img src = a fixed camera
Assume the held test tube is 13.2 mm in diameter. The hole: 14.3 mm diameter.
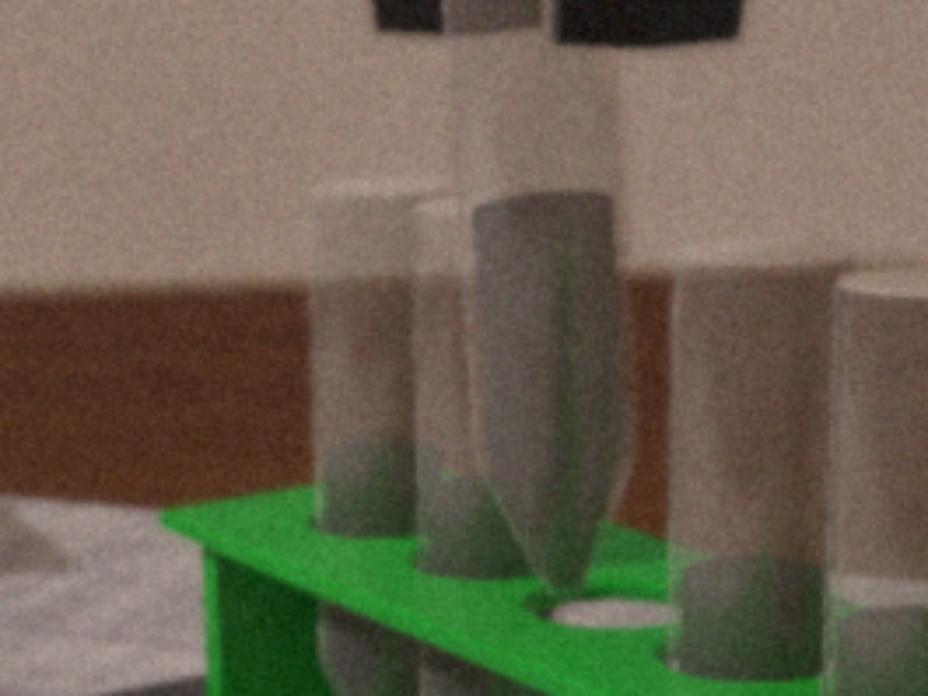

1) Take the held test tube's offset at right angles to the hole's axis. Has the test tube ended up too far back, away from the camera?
No

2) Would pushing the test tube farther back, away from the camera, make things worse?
No

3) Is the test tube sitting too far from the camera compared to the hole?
No

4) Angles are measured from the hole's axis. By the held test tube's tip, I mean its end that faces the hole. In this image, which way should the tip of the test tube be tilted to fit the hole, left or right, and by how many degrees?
Left, 3 degrees

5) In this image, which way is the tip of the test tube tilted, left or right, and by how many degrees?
Right, 3 degrees

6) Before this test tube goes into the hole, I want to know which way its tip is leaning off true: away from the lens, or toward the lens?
Away from the lens

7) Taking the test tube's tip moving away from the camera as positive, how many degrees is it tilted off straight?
3°

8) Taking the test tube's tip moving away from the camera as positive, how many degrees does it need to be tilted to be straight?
-3°

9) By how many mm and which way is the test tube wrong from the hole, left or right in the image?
4.0 mm left

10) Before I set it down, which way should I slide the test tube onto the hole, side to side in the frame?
Right
